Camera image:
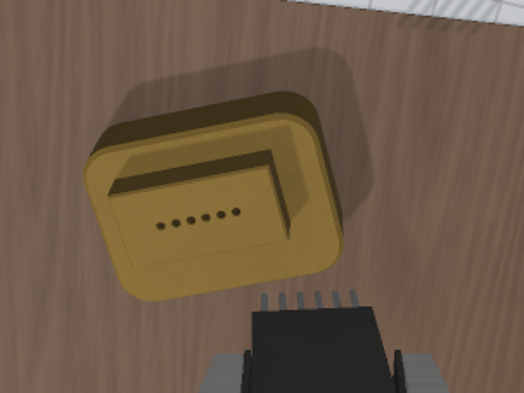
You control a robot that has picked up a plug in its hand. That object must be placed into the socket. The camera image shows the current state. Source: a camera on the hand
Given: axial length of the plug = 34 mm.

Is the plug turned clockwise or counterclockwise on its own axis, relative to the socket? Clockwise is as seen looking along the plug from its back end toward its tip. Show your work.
Across its tip, its midline runs from (261, 296) to (355, 292)
Matched to the socket, that would run from (263, 306) to (353, 282)
So it's rolled about 13° clockwise
Final answer: Clockwise
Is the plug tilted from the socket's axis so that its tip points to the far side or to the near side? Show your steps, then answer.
If it were straight, the plug would be seen about 39° from end-on
It's seen about 29° from end-on
Its back end leans 39 - 29 = 10° to the near side, so its tip points to the far side
Final answer: Far side
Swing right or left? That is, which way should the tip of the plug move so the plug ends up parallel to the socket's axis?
Right
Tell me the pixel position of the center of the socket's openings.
(198, 219)
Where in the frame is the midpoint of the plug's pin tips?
(308, 294)
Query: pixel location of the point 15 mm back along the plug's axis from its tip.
(317, 356)
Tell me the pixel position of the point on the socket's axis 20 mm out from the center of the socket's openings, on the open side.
(177, 305)
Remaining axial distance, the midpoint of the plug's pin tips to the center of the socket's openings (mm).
15.8 mm
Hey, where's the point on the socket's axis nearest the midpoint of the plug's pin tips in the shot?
(182, 284)
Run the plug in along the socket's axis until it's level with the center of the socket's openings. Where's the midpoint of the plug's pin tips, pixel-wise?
(310, 228)
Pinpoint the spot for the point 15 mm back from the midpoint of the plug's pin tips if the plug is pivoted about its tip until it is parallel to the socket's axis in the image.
(306, 376)
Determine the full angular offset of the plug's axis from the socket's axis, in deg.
12
